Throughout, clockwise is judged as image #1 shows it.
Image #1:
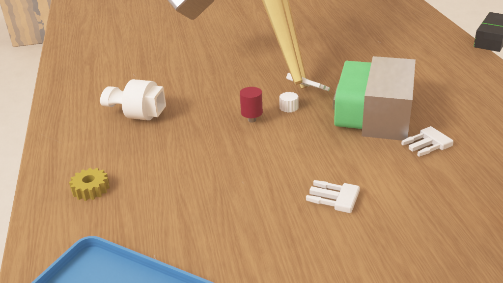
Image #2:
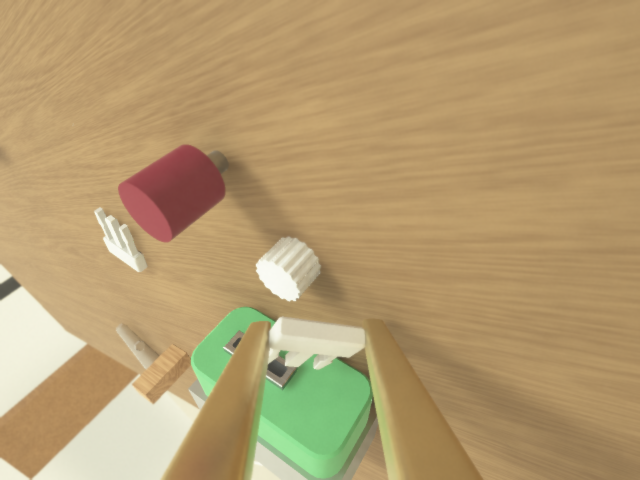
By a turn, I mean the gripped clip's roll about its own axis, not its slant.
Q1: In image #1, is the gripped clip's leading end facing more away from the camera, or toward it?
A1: toward
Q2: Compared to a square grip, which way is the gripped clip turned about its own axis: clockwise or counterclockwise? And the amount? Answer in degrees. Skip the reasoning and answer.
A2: 2.2° counterclockwise
